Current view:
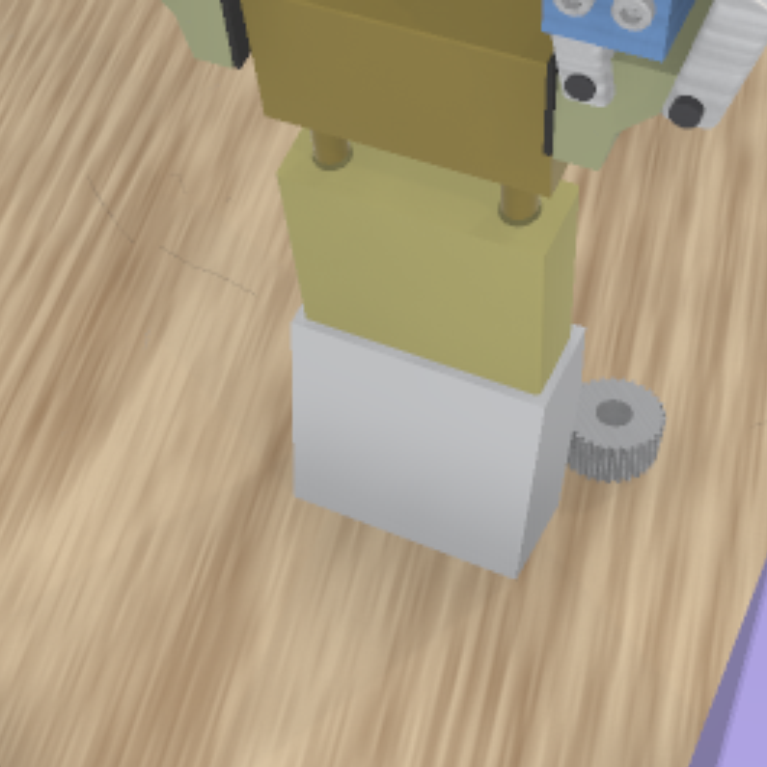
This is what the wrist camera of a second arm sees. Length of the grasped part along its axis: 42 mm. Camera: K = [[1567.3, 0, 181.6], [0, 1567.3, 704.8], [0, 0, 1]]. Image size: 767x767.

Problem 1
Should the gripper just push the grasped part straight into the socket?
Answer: Yes. It's lined up and straight, so guide it straight in.
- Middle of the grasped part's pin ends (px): (423, 178)
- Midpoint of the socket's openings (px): (424, 180)
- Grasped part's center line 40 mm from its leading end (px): (409, 3)
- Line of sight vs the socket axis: 39 deg
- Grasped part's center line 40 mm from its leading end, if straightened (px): (410, 3)
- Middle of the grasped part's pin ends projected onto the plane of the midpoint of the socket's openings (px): (424, 181)
